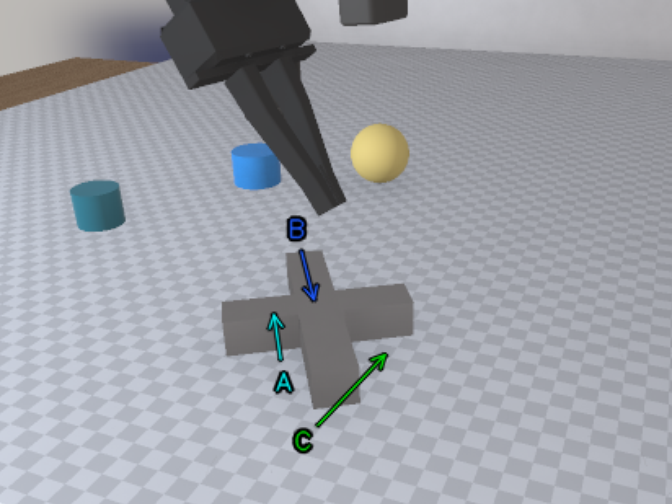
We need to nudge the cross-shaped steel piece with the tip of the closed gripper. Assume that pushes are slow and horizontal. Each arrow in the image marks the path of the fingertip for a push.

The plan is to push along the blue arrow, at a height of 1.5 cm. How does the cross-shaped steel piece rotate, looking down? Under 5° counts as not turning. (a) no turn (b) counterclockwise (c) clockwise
a
